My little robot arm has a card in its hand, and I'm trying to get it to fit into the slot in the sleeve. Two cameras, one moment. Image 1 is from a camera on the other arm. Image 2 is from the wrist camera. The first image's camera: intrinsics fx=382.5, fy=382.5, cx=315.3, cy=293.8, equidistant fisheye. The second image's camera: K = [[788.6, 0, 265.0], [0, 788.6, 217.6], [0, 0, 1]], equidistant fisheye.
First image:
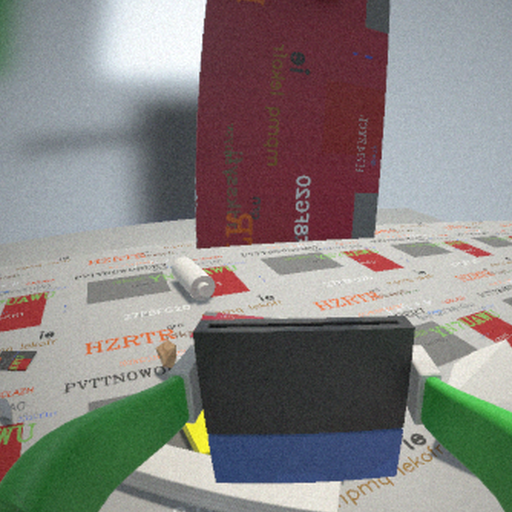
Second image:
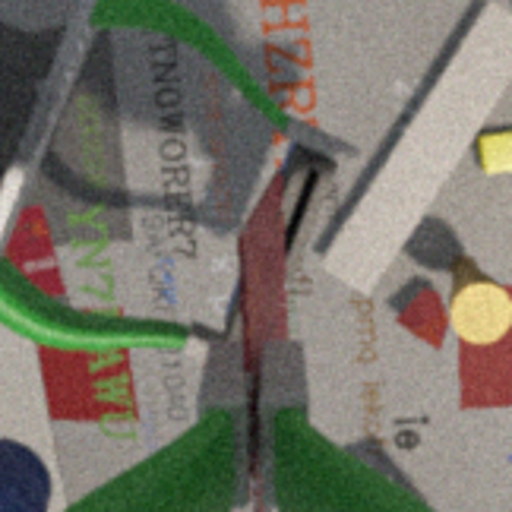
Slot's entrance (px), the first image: (304, 324)
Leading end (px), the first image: (293, 241)
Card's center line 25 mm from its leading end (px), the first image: (298, 150)
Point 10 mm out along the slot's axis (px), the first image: (304, 291)
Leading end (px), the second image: (284, 275)
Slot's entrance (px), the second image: (278, 265)
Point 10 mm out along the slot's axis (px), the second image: (279, 273)
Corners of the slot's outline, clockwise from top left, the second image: (309, 168), (320, 172), (247, 357), (236, 353)
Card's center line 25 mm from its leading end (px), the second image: (278, 304)
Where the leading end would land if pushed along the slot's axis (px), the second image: (281, 255)
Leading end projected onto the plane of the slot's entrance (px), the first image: (294, 324)
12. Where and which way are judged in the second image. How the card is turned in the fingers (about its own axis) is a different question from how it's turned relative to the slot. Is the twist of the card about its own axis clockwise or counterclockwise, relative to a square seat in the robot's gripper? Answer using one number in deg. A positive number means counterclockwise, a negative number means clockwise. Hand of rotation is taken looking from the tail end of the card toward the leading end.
1
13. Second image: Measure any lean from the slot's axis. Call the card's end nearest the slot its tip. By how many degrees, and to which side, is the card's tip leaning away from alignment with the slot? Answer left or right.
5 degrees, right
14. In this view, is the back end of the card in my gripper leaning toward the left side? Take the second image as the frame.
Yes
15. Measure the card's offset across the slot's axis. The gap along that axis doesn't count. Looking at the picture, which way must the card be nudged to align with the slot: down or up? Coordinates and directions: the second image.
Down
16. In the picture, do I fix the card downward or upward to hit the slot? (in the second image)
Fix it downward in the picture.
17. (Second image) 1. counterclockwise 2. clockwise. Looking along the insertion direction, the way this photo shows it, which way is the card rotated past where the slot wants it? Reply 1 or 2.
1
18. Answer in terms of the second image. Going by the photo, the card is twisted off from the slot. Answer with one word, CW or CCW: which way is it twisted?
CCW
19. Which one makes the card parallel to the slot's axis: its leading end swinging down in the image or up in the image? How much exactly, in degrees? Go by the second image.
1° down
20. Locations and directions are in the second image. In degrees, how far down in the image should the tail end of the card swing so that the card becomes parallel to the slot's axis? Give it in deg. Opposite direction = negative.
-1
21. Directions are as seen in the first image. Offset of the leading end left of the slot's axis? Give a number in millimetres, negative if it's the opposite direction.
2.8
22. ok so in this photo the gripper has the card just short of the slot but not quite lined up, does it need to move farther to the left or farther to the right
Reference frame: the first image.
farther to the right
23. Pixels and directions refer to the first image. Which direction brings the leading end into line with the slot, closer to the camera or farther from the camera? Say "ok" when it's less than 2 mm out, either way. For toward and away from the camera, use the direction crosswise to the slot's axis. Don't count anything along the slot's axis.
ok
